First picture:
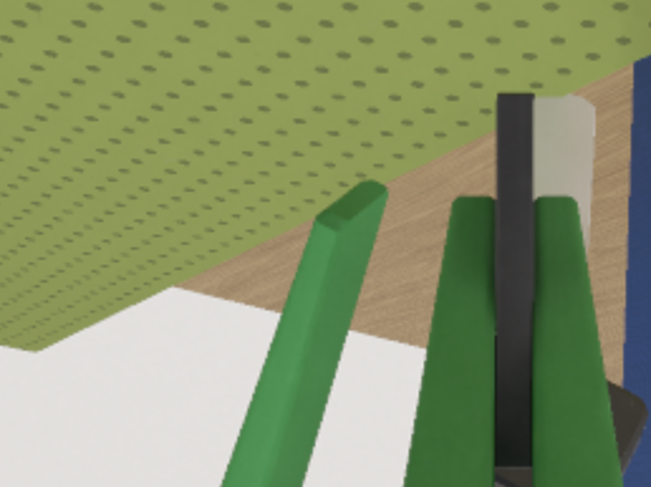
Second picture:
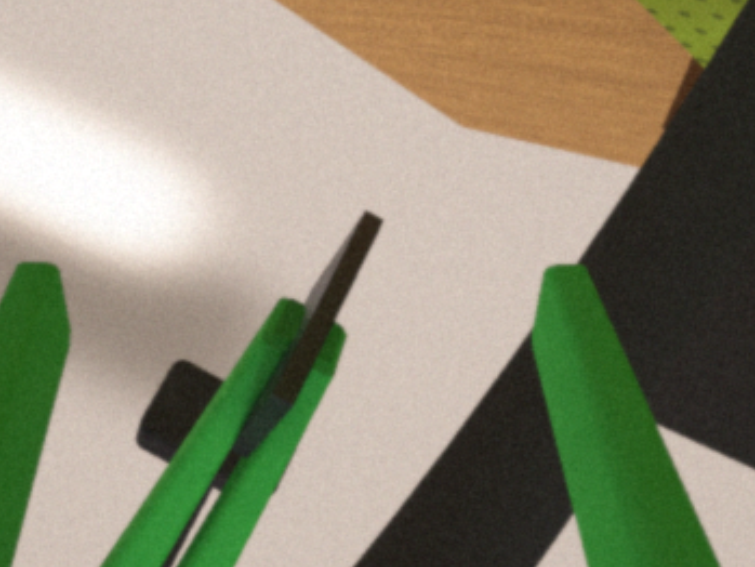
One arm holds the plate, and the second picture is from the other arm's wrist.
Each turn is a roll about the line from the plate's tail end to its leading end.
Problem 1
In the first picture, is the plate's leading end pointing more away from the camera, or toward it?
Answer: away
